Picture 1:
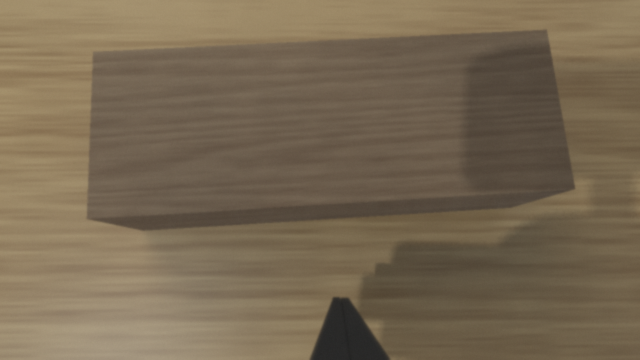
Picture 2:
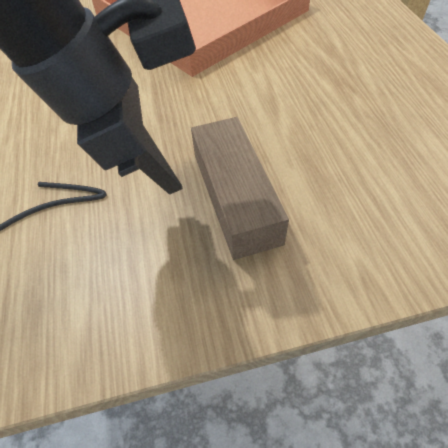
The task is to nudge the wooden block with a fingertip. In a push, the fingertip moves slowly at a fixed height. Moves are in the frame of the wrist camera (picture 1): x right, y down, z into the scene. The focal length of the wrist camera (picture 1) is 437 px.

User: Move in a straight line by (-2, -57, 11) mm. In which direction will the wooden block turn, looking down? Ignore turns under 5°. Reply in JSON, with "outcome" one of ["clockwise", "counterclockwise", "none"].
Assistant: {"outcome": "none"}

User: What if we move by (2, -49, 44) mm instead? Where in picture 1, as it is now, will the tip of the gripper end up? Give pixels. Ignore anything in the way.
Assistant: (339, 170)
